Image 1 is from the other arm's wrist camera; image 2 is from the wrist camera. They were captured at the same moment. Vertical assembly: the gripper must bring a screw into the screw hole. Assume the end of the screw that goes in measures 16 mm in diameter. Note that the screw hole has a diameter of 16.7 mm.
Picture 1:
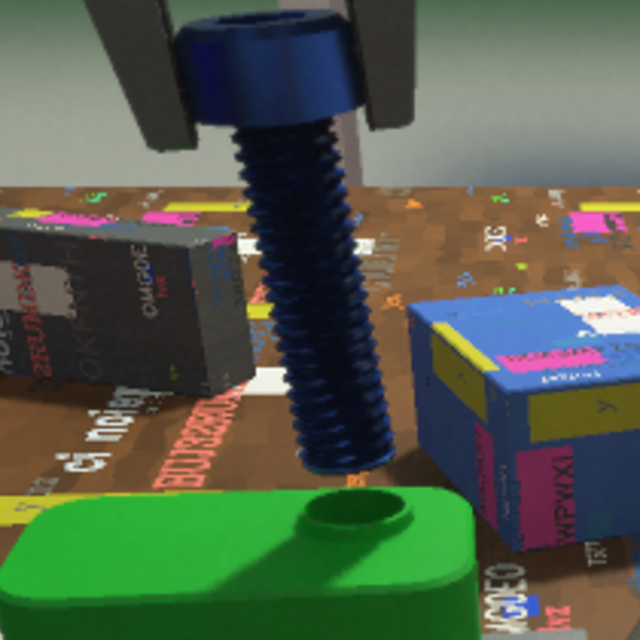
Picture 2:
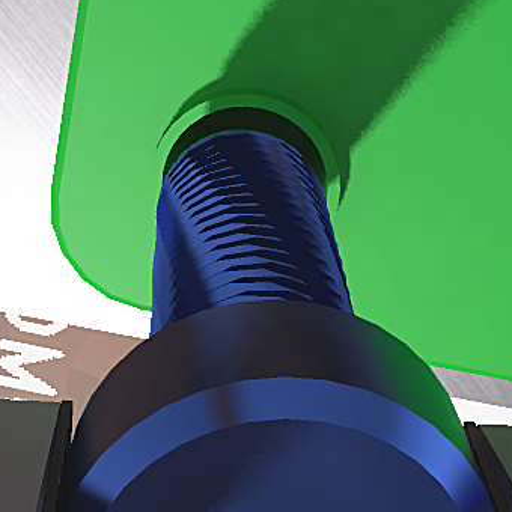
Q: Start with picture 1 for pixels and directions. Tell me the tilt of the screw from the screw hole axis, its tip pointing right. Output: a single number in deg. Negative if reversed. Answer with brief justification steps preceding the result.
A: Tip at (349, 459)
50 mm back along its center line: (284, 137)
If it were straight, that would be at (314, 135)
The difference has a component of 29.7 px left
At about 6.96 px/mm, that's 29.7 / 6.96 = 4.3 mm
Its rear end leans asin(4.3 / 50) = 5° that way, so its tip points right
Answer: 5
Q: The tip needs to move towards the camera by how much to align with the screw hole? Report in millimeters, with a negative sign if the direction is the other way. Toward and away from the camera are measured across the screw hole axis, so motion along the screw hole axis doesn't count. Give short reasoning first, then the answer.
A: Picture 1: tip at (349, 459), screw hole at (354, 506)
Picture 2: tip at (240, 205), screw hole at (244, 187)
Let g be the gap along the axis, d the offset away from picture 1's camera, and s the offset to the right in picture 1
s ≈ 0.1 mm
In picture 1 it looks 7.6 mm out along the axis: 0.93 g + 0.36 d = 7.6
In picture 2 it looks 1.8 mm out along the axis: 0.31 g + 0.95 d + 0.06 s = 1.8
Solving: g = 8.5 mm, d = -0.9 mm
Answer: -0.9
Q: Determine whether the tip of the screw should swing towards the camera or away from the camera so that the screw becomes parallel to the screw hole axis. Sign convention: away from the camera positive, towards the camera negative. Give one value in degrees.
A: 0
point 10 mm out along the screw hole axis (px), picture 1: (348, 449)
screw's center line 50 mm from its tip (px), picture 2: (266, 457)
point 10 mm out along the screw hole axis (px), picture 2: (239, 219)
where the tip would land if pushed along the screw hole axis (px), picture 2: (245, 179)
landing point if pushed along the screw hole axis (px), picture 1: (355, 508)
